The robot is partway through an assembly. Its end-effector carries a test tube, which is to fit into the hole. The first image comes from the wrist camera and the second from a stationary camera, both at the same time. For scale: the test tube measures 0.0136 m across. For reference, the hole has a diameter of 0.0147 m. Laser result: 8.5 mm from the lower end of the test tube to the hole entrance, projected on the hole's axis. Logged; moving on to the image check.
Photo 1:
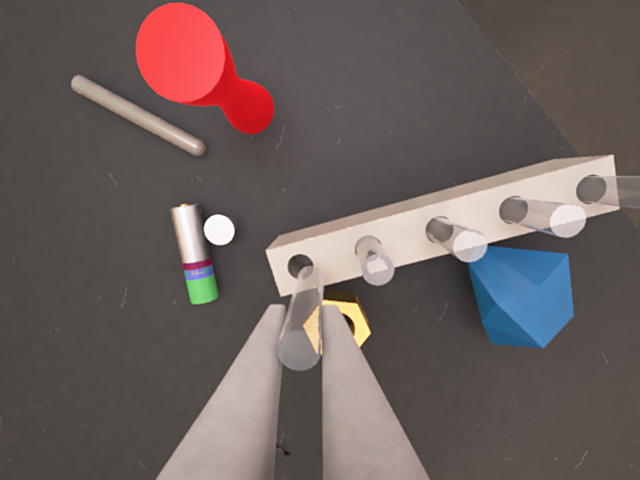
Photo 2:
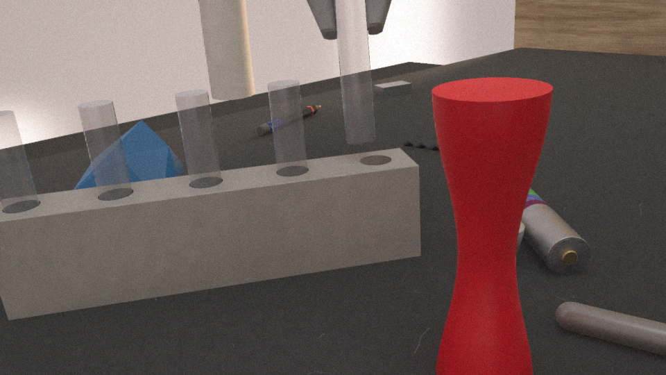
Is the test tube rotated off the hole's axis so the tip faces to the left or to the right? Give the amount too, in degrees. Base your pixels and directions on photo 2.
right, 1°
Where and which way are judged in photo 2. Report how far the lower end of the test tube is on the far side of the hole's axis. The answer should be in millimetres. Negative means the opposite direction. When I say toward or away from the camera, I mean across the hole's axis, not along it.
3.7
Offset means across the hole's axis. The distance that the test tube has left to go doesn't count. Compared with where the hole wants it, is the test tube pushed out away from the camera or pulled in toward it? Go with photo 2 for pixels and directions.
Pushed out
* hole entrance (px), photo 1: (300, 266)
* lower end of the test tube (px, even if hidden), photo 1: (310, 277)
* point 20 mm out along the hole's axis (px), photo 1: (296, 278)
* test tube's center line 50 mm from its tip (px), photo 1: (304, 319)
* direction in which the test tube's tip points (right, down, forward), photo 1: [0.02, -0.20, 0.98]
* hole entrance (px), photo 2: (375, 160)
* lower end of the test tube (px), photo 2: (361, 140)
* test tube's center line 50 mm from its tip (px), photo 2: (351, 29)
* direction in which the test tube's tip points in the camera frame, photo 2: [0.10, 0.93, 0.36]
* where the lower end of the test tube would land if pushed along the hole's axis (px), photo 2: (362, 158)
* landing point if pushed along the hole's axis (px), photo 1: (312, 272)
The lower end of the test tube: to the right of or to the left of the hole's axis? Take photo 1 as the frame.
right
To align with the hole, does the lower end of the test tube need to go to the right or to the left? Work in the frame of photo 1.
left
